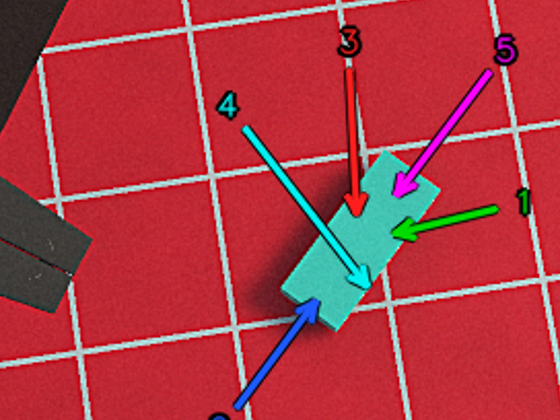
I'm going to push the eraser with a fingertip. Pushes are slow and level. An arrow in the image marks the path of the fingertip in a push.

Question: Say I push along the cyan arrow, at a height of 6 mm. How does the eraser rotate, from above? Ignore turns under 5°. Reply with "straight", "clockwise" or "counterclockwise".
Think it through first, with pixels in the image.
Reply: The push goes from (245, 129) to (366, 285).
In the image, it goes mostly down.
The center of mass is at (359, 242).
The push's line passes left of the center of mass.
Pushing down, left of the center of mass, turns it counterclockwise.
Answer: counterclockwise
